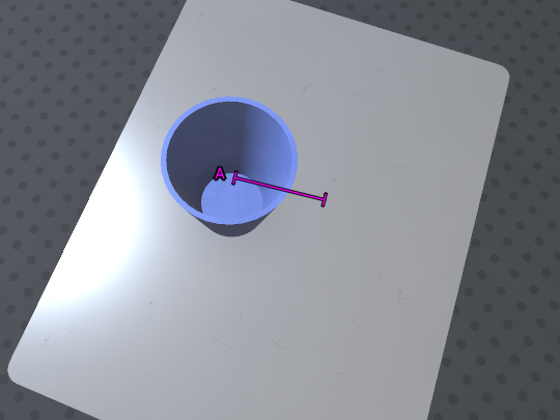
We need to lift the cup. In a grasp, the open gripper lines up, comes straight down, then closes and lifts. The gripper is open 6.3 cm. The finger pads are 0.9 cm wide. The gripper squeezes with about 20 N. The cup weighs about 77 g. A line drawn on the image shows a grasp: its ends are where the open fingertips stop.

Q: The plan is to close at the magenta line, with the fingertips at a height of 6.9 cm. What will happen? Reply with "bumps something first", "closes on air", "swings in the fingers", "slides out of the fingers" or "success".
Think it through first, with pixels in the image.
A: Open fingertips: [234, 177] and [324, 199]
Way in: clear.
The fingers overlap it by 2.8 cm from their tips.
Width at the pads: 0.7 cm
Once gripped, the pads press on it about 5° from head-on.
Weight: about 77 g
Center of mass: [230, 185], 3.9 cm horizontally from the middle of where it's gripped
The pads can hold that.
Answer: success
